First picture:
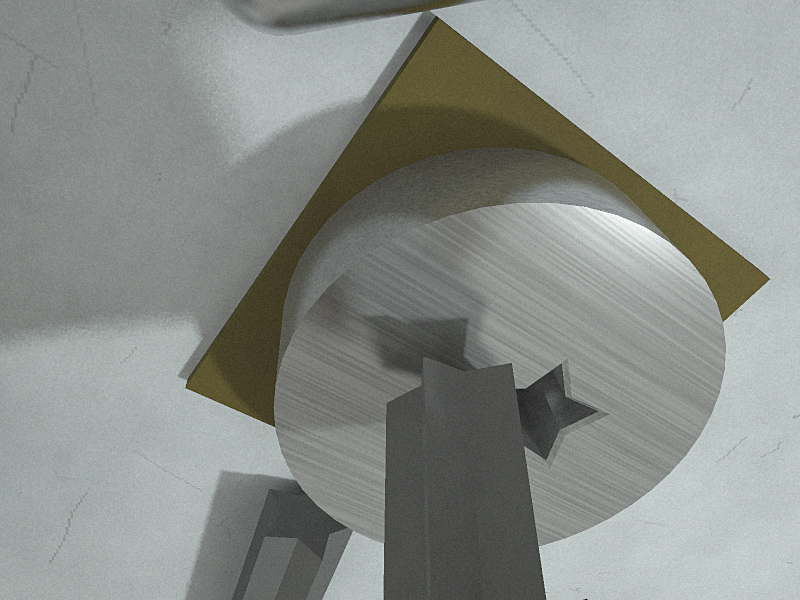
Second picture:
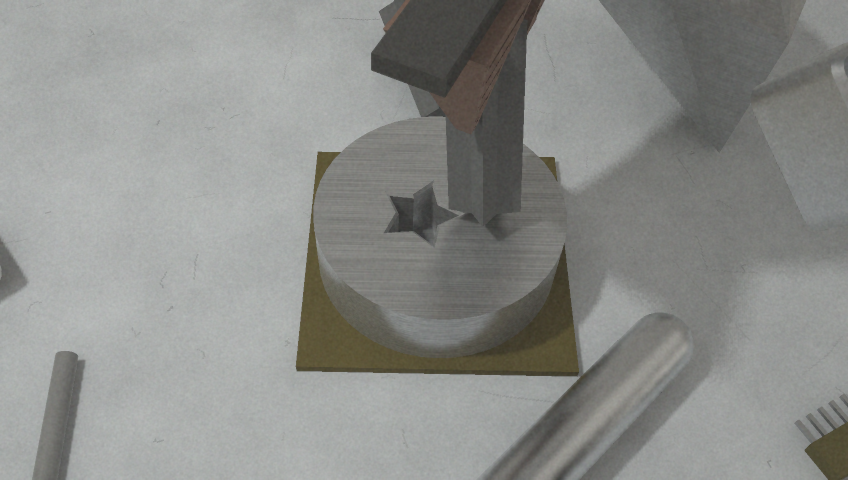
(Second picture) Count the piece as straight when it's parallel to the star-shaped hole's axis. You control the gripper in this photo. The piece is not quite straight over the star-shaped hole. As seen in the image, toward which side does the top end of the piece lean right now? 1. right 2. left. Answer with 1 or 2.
2
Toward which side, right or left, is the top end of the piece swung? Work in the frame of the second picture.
left
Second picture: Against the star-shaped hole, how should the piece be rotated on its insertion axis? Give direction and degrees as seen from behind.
Anticlockwise 24°
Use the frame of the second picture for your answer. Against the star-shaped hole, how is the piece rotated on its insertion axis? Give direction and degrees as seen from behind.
Clockwise 24°
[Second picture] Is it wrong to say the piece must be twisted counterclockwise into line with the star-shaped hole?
No
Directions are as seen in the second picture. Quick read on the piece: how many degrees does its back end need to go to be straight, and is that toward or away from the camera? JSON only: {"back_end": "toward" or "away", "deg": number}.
{"back_end": "toward", "deg": 15}
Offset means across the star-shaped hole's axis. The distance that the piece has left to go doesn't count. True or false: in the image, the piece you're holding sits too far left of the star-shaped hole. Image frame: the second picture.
False
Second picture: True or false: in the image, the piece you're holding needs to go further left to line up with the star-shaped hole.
True
